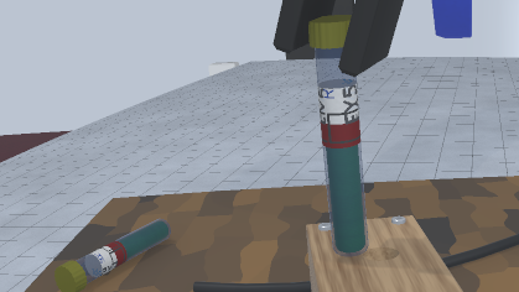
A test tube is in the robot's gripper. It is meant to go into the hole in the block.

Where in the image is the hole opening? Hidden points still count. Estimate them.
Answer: [380, 253]

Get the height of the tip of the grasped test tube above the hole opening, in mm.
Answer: 2.7

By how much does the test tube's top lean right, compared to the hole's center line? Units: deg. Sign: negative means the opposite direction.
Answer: -2

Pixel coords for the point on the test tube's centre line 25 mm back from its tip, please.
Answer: [342, 158]

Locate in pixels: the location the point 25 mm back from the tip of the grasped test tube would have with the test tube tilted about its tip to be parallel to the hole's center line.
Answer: [346, 154]

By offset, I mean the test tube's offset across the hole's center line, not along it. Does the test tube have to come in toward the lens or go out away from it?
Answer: out

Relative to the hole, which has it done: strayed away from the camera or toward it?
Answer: toward

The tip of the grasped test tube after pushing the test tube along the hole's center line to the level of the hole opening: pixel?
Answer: [351, 258]

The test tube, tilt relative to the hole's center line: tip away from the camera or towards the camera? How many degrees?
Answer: 6 degrees away

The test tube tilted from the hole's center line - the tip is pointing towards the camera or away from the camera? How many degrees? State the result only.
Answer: 6 degrees away

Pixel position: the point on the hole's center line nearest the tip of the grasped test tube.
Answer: [380, 244]

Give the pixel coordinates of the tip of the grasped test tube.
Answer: [351, 249]
